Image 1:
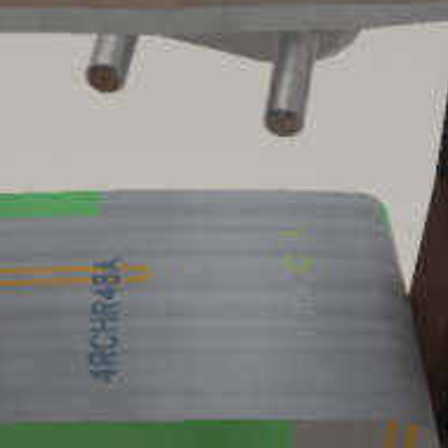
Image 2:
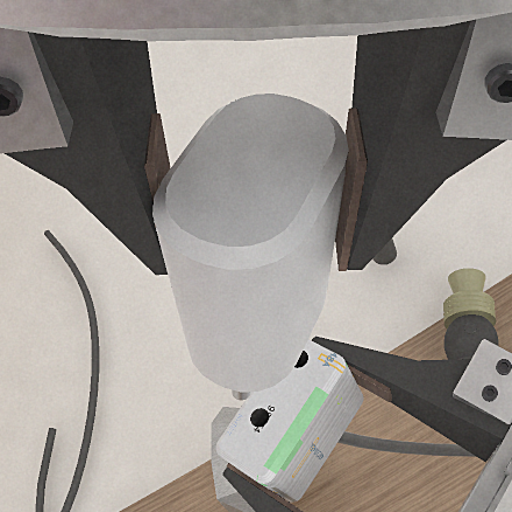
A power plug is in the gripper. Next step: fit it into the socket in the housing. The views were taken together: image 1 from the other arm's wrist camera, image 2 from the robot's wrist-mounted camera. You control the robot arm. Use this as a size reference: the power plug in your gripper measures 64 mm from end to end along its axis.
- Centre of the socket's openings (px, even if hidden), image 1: (199, 286)
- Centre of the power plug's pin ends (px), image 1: (193, 103)
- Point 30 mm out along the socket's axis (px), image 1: (191, 112)
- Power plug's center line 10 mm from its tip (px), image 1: (209, 39)
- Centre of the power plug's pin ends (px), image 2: (259, 356)
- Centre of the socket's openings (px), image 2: (279, 388)
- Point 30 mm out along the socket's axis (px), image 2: (239, 341)
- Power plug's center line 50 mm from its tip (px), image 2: (255, 221)
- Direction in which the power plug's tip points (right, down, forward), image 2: [0.02, 0.44, 0.90]
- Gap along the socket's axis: 2.5 cm
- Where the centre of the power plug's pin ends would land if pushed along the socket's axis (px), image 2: (291, 394)
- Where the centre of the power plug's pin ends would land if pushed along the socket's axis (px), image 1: (202, 252)
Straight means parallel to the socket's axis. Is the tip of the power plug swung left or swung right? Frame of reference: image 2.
It's swung left.
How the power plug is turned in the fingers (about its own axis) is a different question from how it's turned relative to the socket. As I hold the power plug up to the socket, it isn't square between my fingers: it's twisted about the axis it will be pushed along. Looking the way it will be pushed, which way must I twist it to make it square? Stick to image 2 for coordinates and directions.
Counterclockwise
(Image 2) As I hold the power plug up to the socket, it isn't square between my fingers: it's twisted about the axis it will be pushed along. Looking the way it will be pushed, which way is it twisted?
Clockwise
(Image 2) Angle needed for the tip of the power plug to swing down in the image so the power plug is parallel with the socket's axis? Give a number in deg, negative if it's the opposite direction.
0
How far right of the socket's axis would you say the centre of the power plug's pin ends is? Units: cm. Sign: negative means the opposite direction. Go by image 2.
0.3
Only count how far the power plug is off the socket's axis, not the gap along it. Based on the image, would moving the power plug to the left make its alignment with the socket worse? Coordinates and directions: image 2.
No
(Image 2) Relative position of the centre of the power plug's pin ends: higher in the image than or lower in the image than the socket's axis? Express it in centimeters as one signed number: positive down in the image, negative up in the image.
0.2
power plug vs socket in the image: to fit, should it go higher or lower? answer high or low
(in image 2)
high
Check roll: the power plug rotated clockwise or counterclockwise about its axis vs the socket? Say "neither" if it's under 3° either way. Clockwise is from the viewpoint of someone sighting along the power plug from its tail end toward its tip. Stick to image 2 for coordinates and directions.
Counterclockwise
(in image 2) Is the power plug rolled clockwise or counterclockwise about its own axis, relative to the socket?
Counterclockwise
